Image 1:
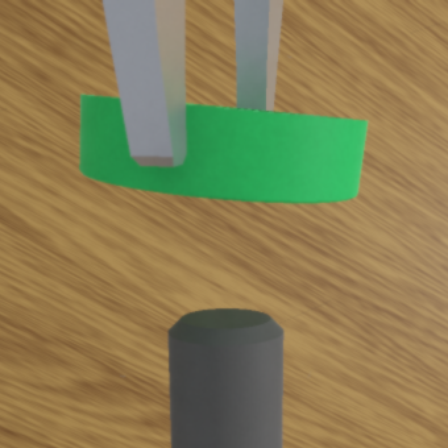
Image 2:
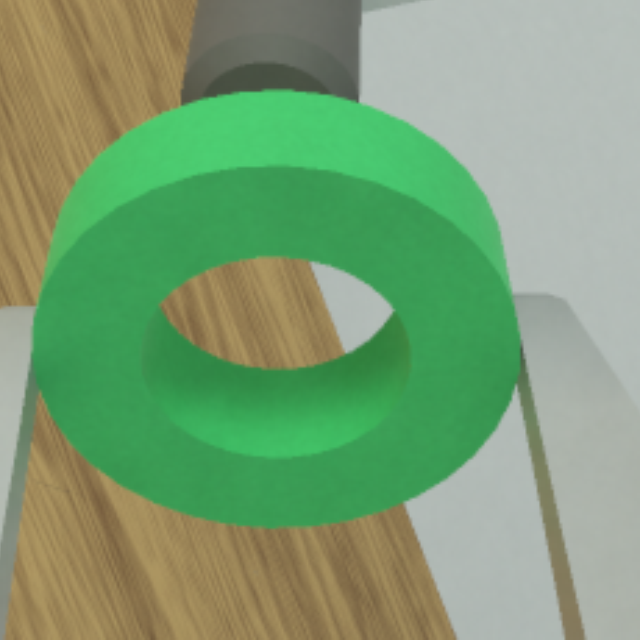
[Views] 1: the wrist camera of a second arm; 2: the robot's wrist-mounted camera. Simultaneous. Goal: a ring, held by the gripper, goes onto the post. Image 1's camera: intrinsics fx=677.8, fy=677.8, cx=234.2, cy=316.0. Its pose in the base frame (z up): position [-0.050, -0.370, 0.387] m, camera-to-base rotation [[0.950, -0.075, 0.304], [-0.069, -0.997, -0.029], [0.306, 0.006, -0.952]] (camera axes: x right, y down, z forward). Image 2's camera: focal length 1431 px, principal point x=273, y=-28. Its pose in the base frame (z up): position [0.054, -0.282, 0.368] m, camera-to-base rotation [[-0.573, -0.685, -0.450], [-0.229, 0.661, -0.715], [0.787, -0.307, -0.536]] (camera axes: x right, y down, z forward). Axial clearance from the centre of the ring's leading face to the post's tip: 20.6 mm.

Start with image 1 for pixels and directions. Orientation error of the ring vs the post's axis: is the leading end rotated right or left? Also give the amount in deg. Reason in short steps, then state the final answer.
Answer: Leading end at x=219, y=181
10 mm back along its center line: x=225, y=108
If it were straight, that would be at x=219, y=108
The difference has a component of 6.5 px right
At about 7.15 px/mm, that's 6.5 / 7.15 = 0.9 mm
Its tail end leans asin(0.9 / 10) = 5° that way, so its leading end points left
=> 5° left

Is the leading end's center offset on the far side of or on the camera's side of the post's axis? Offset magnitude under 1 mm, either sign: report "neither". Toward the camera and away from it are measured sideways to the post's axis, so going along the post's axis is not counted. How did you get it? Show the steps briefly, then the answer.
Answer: Image 1: leading end at x=219, y=181, post at x=225, y=317
Image 2: leading end at x=277, y=276, post at x=268, y=116
Let g be the gap along the axis, d the offset away from image 1's camera, and s the offset to the right in image 1
s ≈ -0.7 mm
In image 1 it looks 19.6 mm out along the axis: 0.97 g + 0.23 d = 19.6
In image 2 it looks 2.1 mm across the axis (right is positive): -0.93 d - 0.38 s = 2.1
Solving: g = 20.7 mm, d = -2.0 mm
=> camera's side

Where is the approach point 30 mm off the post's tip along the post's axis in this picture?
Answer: x=224, y=114

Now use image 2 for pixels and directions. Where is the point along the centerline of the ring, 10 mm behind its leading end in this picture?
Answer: x=275, y=360

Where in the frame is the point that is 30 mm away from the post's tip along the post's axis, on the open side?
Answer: x=244, y=361

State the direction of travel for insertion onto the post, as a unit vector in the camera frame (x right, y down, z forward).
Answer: [0.06, -0.58, 0.81]

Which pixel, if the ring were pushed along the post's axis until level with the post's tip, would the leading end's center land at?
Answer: x=289, y=118

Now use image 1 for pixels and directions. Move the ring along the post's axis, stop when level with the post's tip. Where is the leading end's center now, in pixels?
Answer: x=221, y=320

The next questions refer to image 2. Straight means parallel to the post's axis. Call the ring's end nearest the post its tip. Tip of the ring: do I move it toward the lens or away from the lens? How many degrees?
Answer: Toward the lens, 7°

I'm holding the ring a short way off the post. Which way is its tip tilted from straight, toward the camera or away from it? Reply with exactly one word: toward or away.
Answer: away
